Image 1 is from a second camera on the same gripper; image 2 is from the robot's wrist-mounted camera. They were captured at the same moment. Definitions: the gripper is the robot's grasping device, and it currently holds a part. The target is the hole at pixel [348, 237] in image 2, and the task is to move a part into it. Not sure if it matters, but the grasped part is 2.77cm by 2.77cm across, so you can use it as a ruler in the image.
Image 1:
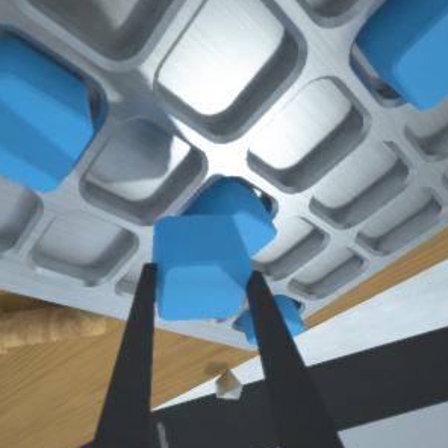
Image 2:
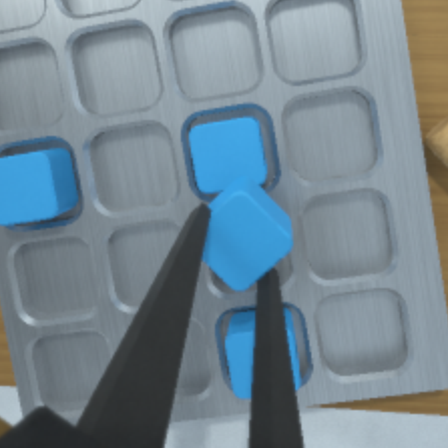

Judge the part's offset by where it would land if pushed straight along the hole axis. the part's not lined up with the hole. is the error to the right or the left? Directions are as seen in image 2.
to the left
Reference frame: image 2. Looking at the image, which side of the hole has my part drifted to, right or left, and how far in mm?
Left, 41.9 mm
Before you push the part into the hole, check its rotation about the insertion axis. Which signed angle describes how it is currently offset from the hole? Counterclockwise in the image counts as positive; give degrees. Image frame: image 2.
+34°
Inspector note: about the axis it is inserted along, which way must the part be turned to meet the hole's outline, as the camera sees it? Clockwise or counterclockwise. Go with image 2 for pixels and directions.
clockwise
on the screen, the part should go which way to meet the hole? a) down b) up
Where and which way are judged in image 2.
a
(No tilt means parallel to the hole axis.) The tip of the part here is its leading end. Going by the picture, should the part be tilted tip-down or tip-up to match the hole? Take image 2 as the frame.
tip-down
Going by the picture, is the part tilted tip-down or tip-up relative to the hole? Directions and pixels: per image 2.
tip-up
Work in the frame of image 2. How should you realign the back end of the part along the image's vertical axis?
Tilt it up
